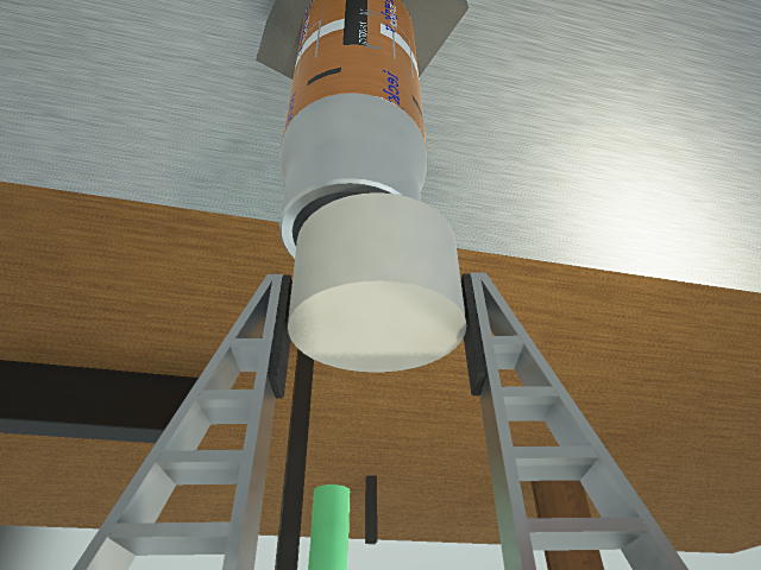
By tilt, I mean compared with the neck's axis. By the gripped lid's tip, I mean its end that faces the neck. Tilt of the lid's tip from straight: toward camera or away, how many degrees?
Toward, 2.9°
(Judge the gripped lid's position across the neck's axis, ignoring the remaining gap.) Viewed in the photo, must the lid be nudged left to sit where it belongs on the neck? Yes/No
Yes
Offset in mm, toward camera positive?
-1.4 mm
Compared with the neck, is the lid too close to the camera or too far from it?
Too far
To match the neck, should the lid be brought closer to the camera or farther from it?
Closer
